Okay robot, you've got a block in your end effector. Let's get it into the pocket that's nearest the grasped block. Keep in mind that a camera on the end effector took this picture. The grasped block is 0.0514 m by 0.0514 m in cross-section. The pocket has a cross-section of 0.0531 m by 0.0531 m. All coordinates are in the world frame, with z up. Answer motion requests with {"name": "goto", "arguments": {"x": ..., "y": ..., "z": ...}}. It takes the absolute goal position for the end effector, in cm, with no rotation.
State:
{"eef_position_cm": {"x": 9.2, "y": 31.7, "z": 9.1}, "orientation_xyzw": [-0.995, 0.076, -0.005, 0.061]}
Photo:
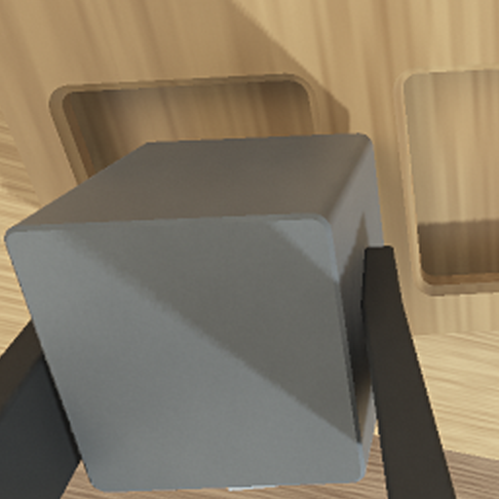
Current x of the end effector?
9.2

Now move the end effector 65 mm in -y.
{"name": "goto", "arguments": {"x": 9.2, "y": 25.2, "z": 9.1}}

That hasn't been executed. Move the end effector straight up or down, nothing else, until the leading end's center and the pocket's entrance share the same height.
{"name": "goto", "arguments": {"x": 9.2, "y": 31.7, "z": 8.4}}
